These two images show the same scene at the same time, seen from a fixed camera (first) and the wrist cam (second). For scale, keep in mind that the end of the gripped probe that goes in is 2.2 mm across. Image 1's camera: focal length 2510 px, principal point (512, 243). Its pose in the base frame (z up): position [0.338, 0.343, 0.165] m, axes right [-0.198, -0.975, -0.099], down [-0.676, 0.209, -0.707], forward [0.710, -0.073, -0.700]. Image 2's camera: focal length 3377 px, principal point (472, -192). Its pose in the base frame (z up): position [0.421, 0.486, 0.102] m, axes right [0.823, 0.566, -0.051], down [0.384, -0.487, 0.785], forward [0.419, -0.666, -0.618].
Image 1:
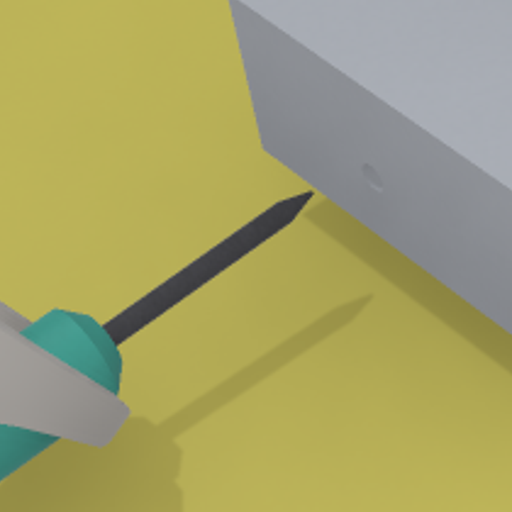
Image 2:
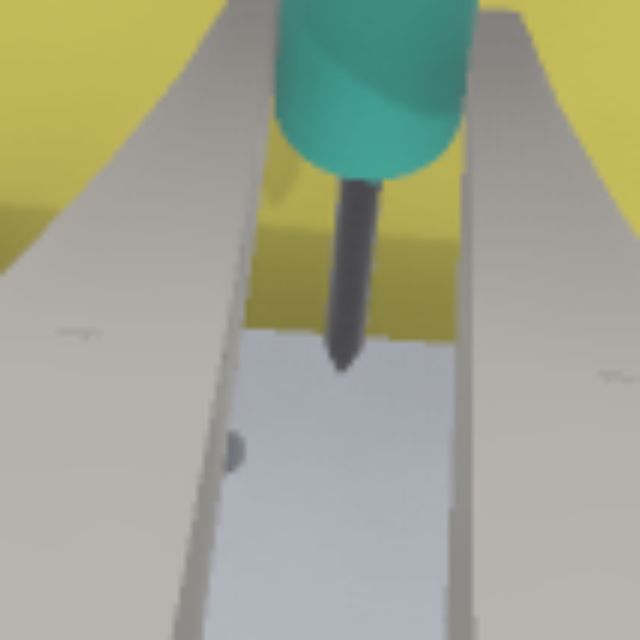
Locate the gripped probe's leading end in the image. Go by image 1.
(312, 192)
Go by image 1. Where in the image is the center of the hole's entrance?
(372, 177)
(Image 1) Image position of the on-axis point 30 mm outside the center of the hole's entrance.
(96, 362)
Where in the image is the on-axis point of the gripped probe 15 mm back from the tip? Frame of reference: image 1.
(181, 285)
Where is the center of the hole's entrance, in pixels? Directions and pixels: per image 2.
(220, 451)
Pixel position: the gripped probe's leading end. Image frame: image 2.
(341, 372)
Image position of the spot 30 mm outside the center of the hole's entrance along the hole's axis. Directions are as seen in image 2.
(227, 162)
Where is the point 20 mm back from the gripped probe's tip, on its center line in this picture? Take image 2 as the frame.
(361, 166)
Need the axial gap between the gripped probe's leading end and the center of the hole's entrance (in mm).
3
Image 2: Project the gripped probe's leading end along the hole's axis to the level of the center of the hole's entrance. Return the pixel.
(339, 394)
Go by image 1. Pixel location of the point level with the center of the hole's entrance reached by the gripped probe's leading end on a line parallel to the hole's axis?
(334, 177)
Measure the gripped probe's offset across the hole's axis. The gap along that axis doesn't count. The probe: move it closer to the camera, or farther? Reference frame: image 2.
Closer
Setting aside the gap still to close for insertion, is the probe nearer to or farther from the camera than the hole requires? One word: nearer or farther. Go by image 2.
farther
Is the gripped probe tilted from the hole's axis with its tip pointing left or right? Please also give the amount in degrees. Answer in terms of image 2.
1° left
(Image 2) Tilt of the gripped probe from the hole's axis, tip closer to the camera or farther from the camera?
closer
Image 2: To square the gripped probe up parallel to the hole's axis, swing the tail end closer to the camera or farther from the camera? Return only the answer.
closer
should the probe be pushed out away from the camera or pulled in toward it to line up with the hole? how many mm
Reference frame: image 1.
pulled in toward the camera, 7 mm
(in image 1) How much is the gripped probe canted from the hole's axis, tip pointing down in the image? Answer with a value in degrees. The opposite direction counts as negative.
-2
